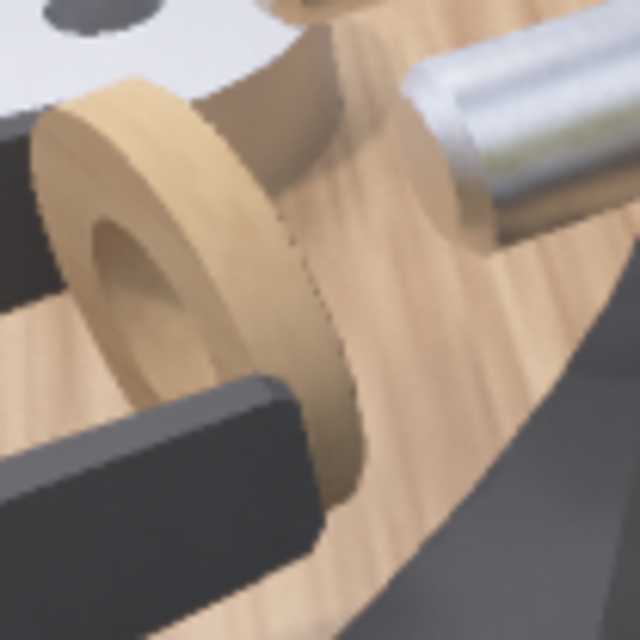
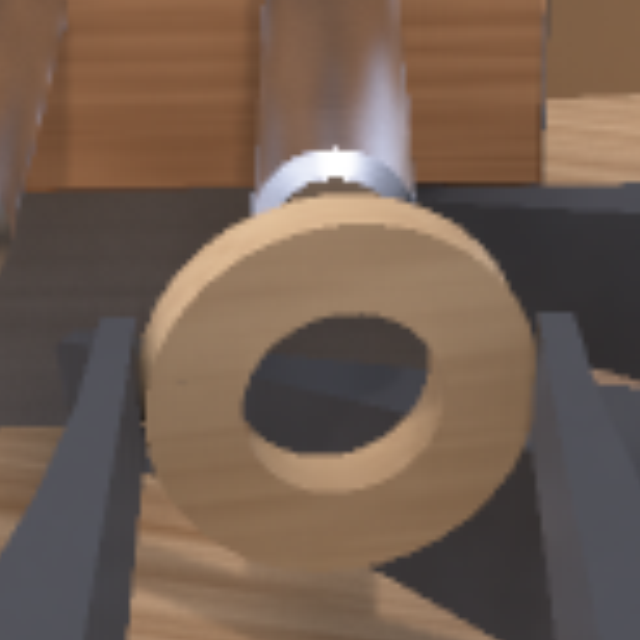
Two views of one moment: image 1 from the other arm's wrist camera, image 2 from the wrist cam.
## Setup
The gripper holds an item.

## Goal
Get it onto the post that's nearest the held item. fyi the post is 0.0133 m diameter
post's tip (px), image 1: (425, 169)
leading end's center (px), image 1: (233, 294)
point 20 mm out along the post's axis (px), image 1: (115, 275)
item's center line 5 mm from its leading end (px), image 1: (160, 330)
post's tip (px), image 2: (334, 234)
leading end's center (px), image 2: (331, 370)
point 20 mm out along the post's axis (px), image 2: (336, 358)
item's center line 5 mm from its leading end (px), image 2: (343, 403)
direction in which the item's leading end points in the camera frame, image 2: [-0.19, -0.50, 0.84]
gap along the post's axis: 13 mm
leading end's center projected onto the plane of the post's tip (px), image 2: (330, 286)
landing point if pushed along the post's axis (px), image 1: (432, 223)

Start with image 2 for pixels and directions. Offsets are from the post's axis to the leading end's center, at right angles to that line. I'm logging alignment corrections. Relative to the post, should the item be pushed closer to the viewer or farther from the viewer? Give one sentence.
It should be pushed closer to the viewer.

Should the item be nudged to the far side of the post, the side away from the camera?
No

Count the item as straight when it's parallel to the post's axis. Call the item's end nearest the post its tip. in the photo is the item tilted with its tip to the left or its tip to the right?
left

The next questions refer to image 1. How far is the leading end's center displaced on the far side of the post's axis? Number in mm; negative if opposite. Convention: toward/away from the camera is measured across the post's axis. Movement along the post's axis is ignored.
3

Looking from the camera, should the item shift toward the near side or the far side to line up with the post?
Near side
